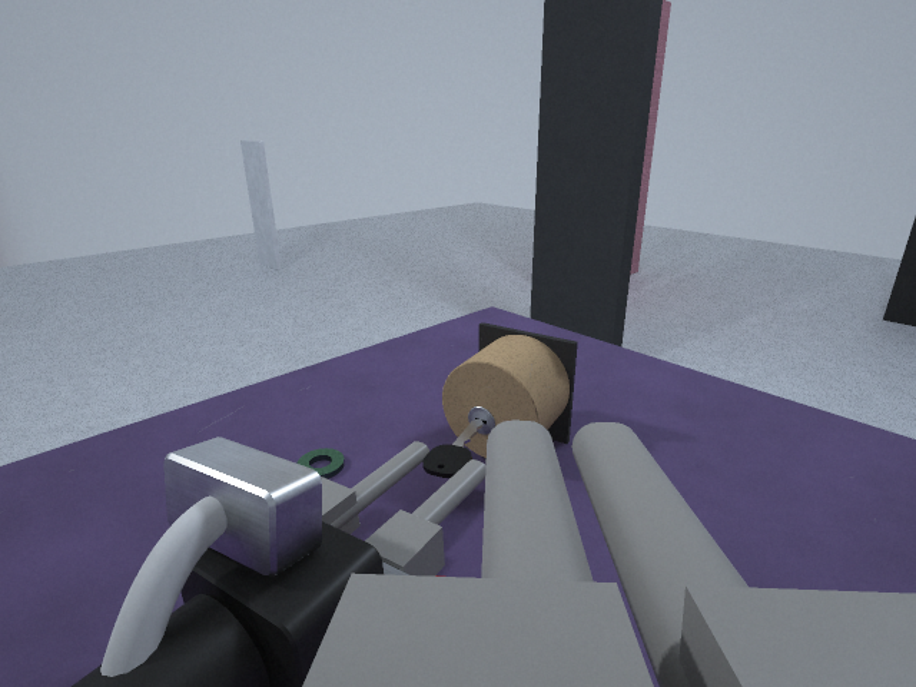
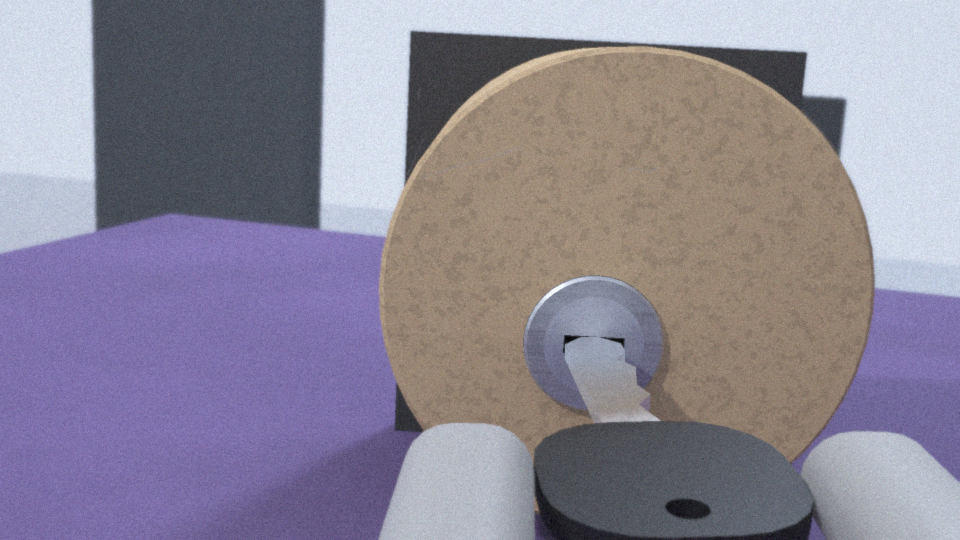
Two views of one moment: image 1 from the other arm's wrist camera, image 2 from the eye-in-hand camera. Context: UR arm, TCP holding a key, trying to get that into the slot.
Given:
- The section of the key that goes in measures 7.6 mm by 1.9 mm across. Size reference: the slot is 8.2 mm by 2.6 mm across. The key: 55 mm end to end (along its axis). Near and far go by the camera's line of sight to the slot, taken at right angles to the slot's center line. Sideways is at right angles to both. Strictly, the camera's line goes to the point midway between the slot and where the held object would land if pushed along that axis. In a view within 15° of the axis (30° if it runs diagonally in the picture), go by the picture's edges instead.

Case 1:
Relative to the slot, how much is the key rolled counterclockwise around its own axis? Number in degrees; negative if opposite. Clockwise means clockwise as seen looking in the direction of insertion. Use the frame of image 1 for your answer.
3
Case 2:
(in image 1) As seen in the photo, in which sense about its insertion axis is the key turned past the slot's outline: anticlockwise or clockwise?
anticlockwise
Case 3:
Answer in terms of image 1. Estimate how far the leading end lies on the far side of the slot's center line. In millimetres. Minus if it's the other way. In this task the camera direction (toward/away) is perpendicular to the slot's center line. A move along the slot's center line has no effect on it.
0
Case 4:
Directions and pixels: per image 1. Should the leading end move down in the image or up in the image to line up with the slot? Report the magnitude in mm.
1 mm down
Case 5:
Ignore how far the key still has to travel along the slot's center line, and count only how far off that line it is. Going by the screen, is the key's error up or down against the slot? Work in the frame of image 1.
The error is up on the screen.
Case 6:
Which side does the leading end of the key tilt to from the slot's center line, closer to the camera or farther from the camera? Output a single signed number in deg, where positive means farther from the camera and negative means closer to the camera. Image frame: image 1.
1
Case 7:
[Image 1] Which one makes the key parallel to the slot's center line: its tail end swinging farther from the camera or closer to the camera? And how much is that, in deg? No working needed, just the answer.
1° farther
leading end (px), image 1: (479, 420)
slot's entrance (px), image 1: (480, 421)
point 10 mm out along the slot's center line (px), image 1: (472, 428)
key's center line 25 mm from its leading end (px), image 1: (461, 442)
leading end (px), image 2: (589, 343)
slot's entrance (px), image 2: (593, 345)
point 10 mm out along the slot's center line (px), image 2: (600, 367)
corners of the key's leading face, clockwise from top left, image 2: (581, 337), (597, 336), (597, 350), (580, 350)
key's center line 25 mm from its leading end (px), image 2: (627, 414)
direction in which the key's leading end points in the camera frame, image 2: [-0.07, -0.25, 0.97]
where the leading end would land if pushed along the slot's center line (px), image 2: (589, 343)
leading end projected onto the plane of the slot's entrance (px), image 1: (480, 420)
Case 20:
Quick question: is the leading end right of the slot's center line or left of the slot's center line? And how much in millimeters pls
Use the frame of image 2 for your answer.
0 mm
